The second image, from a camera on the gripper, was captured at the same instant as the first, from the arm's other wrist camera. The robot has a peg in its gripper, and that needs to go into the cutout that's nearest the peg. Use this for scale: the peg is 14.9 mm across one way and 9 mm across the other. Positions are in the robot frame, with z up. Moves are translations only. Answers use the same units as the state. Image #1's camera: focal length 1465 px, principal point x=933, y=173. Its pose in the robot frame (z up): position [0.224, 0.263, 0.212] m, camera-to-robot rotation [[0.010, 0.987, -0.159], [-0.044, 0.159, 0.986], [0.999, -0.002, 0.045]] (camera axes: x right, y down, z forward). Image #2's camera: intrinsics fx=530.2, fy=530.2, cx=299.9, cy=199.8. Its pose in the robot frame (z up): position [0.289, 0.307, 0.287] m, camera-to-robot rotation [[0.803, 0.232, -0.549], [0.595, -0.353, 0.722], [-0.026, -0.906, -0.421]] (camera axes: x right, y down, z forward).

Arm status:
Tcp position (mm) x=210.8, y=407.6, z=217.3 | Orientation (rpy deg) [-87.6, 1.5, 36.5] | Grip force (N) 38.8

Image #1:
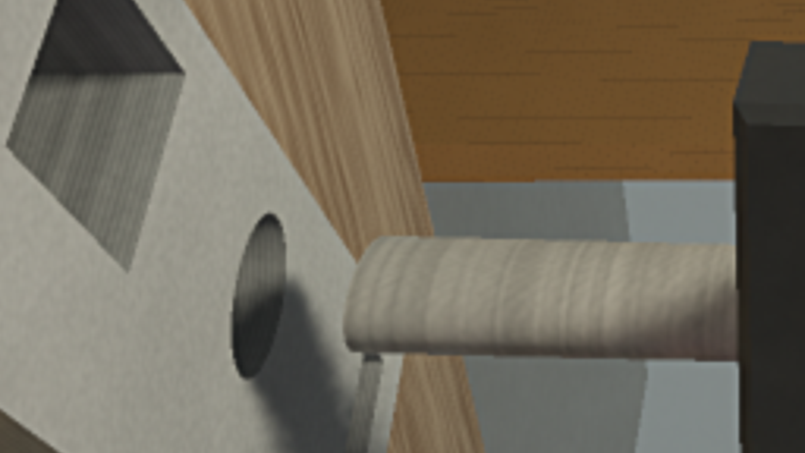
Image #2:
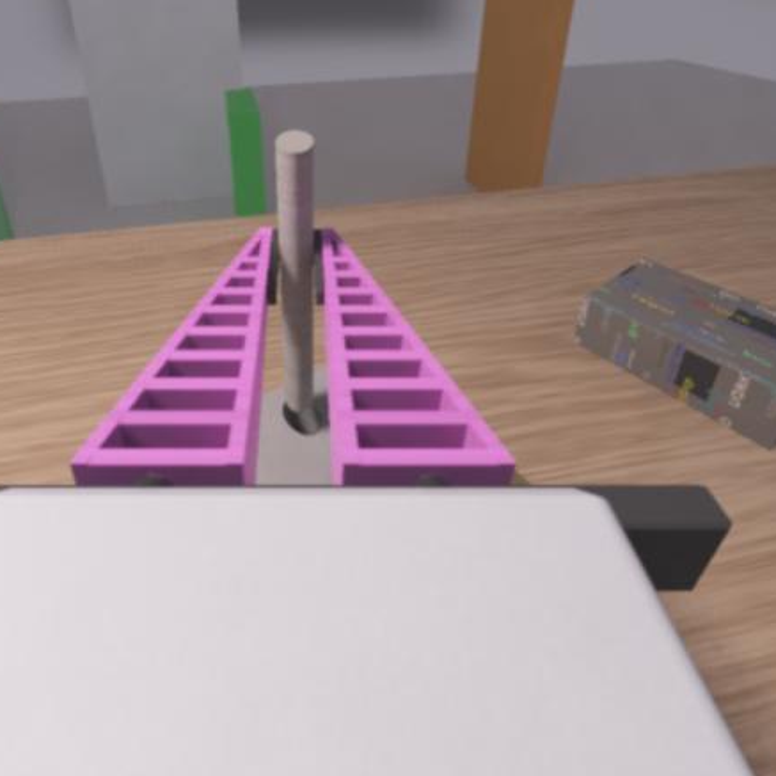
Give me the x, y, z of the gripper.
x=210.8, y=407.6, z=217.3
